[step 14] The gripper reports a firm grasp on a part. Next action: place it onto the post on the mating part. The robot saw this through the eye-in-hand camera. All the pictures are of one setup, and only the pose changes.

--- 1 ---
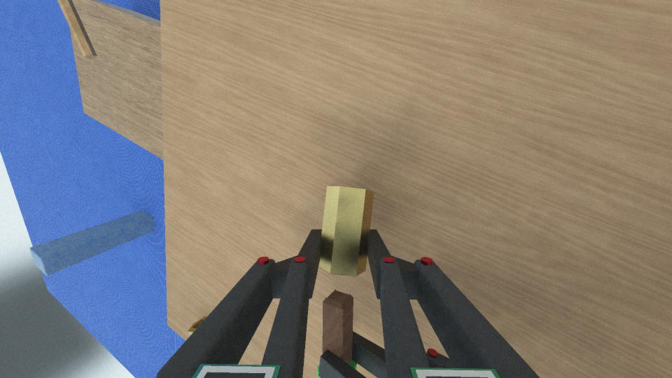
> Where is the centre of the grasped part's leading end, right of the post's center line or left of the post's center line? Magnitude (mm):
Right, 1.6 mm

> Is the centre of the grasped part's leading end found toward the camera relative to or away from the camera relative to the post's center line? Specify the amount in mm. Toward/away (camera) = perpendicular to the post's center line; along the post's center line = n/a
Away, 5.3 mm

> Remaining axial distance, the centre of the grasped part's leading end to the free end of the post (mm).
13.1 mm

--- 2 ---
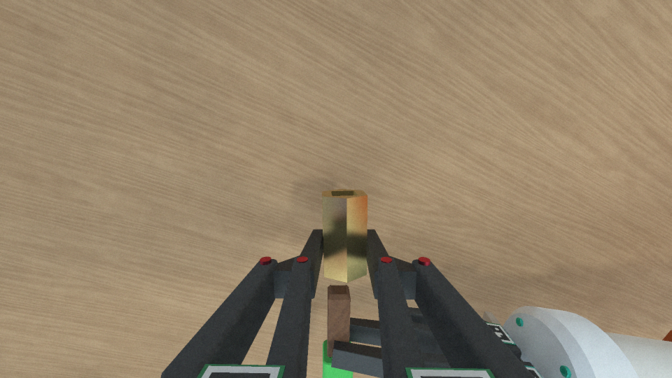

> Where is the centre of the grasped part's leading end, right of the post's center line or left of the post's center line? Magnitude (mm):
Right, 2.8 mm

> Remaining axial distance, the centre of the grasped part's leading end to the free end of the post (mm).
12.3 mm

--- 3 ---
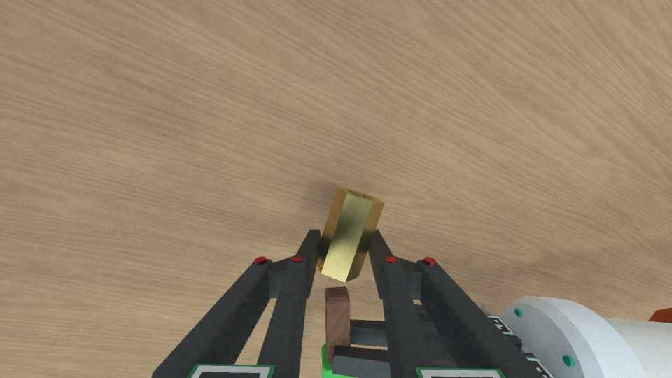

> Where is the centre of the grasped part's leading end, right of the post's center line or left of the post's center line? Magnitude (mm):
Left, 0.4 mm

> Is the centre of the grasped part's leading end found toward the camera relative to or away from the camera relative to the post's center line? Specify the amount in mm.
Away, 7.0 mm

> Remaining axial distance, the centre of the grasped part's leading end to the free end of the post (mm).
9.7 mm

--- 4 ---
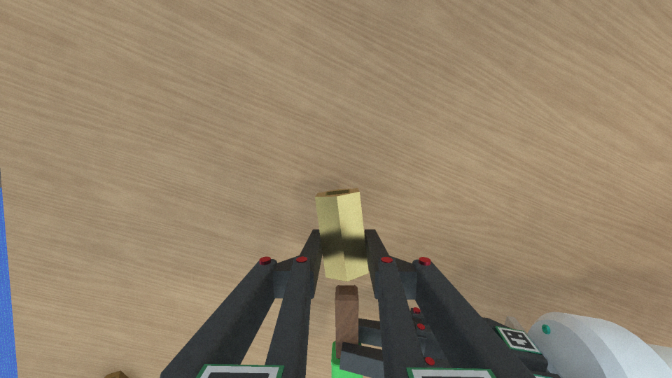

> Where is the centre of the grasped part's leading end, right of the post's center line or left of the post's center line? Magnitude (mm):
Right, 0.2 mm

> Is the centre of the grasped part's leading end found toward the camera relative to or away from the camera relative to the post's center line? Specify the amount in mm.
Away, 3.2 mm

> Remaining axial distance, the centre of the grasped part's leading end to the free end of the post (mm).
10.4 mm

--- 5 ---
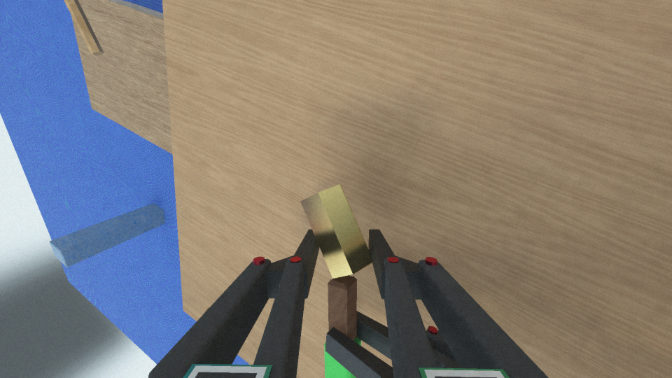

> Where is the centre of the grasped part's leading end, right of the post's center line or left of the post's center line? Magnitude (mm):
Right, 6.0 mm

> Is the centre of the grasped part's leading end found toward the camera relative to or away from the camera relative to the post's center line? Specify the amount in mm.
Toward, 2.4 mm

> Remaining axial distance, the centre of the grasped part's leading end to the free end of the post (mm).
8.2 mm

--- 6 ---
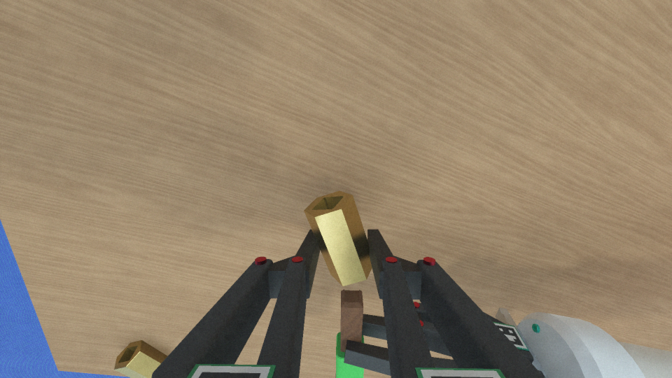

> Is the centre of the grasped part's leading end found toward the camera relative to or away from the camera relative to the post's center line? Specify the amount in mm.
Away, 6.1 mm

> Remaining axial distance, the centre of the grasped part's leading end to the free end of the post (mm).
14.5 mm
